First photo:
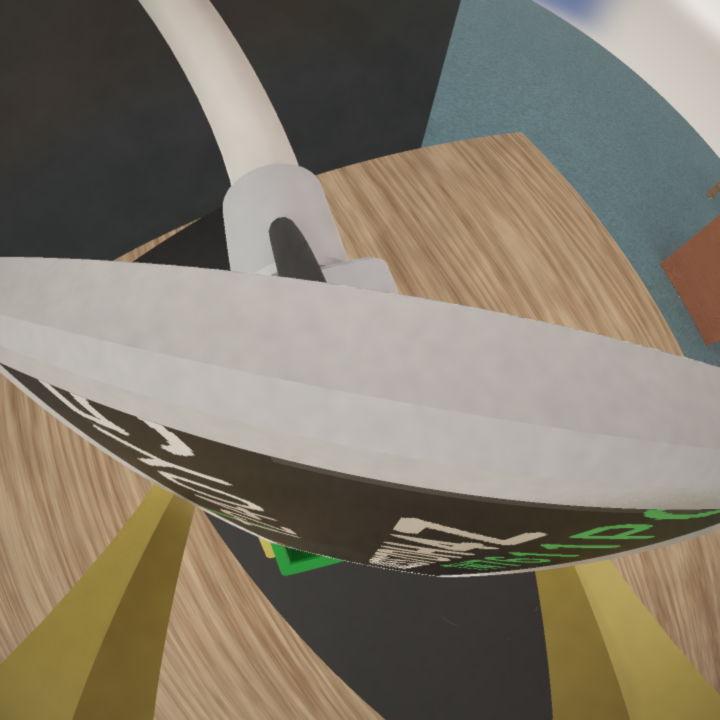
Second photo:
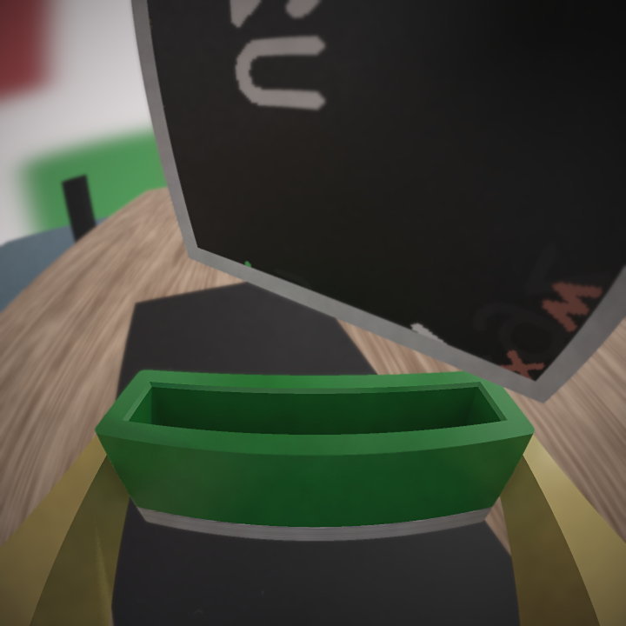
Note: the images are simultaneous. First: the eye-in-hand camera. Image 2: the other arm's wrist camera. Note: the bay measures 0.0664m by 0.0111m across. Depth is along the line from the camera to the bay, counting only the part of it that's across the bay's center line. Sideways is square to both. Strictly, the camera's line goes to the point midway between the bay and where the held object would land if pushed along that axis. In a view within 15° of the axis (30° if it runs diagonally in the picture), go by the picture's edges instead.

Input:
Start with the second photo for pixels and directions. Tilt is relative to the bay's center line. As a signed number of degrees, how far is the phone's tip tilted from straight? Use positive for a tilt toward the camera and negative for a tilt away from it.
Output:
-26°
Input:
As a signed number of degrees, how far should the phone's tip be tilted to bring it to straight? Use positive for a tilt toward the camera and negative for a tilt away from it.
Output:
+26°
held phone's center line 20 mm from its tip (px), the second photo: [365, 190]
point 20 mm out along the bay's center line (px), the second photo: [314, 299]
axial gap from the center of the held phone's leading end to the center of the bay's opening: 17.3 mm
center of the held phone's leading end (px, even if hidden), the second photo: [353, 310]
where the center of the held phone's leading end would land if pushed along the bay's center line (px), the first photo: [353, 538]
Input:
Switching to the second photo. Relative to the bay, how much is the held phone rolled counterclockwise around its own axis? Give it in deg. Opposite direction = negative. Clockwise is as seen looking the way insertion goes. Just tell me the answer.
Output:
-29
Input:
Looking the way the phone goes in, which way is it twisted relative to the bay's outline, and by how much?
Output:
Clockwise, 29°
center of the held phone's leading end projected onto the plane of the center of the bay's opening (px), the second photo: [348, 401]
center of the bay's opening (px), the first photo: [365, 529]
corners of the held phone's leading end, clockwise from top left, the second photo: [200, 261], [216, 247], [534, 372], [532, 397]
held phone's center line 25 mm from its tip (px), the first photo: [358, 548]
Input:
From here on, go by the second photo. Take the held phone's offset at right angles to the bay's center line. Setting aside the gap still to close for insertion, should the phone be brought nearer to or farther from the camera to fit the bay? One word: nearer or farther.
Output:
nearer
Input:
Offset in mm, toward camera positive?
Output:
-2.6 mm
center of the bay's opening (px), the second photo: [314, 409]
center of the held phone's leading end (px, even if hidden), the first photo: [358, 553]
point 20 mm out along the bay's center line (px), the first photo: [374, 546]
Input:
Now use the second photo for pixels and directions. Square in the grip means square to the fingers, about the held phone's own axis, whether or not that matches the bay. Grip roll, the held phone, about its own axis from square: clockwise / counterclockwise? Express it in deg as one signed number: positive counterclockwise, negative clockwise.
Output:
-10
